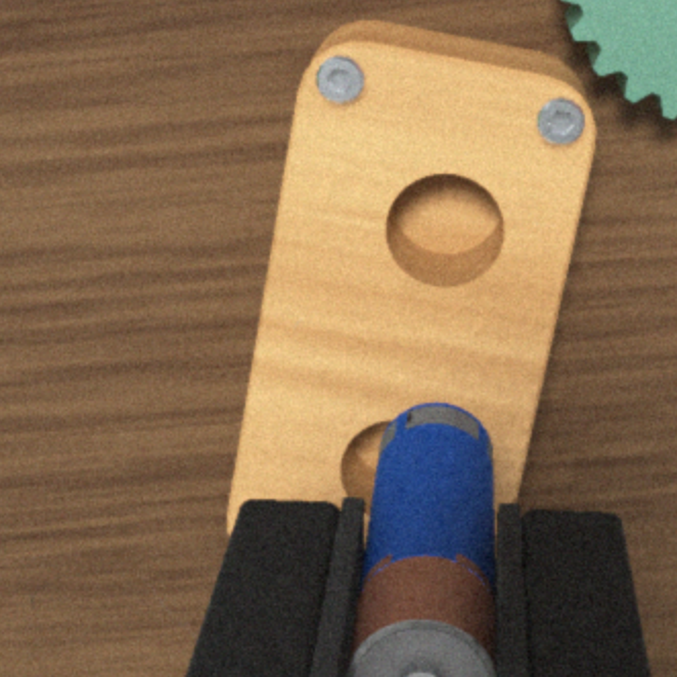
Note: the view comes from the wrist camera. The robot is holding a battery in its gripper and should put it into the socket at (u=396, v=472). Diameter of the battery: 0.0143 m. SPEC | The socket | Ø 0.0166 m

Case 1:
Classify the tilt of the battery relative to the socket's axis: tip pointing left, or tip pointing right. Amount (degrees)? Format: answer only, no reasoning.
0°
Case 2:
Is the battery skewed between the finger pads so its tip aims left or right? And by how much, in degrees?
0°
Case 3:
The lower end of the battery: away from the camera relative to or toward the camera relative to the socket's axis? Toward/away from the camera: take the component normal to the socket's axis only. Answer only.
Toward
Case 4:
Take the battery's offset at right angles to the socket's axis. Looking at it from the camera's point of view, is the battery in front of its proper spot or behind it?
front
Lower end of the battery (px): (436, 453)
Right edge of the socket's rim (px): (453, 477)
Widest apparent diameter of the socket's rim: 114 px
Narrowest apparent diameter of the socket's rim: 103 px
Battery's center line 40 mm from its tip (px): (425, 630)
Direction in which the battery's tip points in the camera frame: [0.02, -0.26, 0.97]
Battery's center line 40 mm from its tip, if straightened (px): (425, 631)
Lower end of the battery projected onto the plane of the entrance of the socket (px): (441, 369)
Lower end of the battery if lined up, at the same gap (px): (385, 568)
